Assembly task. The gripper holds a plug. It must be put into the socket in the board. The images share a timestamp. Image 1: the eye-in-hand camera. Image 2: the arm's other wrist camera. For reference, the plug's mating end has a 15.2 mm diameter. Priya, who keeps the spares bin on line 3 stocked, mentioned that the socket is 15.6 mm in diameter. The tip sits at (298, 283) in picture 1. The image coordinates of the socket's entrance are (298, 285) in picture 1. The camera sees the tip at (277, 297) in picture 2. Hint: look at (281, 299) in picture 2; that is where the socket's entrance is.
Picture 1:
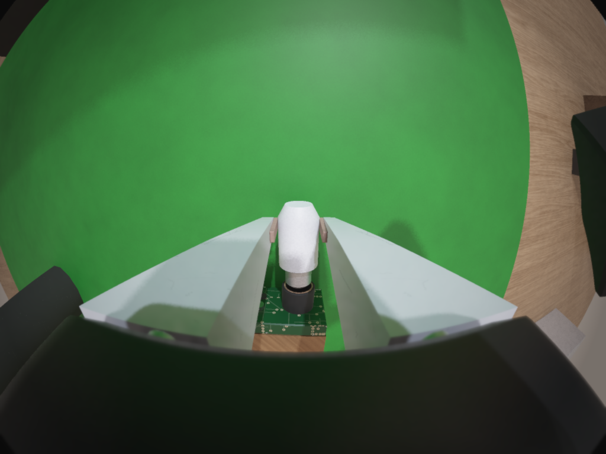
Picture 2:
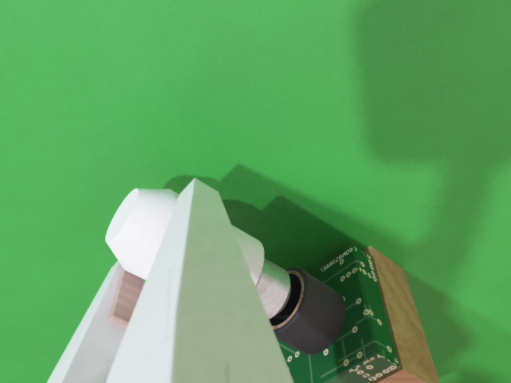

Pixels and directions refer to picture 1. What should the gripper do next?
Tilt the plug's rear end 2° right, pivoting on its tip. Then slide it straight in.
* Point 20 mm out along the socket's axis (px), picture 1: (300, 255)
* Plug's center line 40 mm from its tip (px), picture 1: (298, 219)
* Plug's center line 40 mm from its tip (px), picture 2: (152, 231)
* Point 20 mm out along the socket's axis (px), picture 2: (225, 266)
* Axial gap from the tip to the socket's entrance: 1 mm
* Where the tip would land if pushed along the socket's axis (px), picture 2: (281, 299)
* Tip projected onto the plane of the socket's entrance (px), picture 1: (298, 285)
